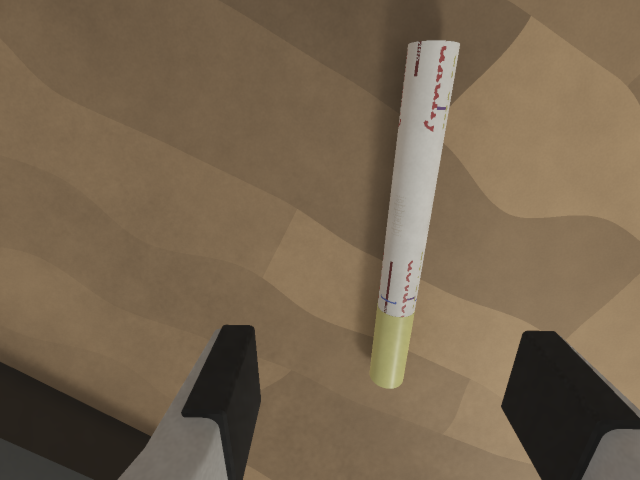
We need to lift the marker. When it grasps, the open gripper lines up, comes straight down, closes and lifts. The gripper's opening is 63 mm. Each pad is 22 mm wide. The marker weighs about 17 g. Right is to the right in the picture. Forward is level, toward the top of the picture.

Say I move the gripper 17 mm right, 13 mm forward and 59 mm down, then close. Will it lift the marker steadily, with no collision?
Yes

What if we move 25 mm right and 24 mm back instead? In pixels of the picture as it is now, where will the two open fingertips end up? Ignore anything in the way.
(351, 434) and (582, 441)
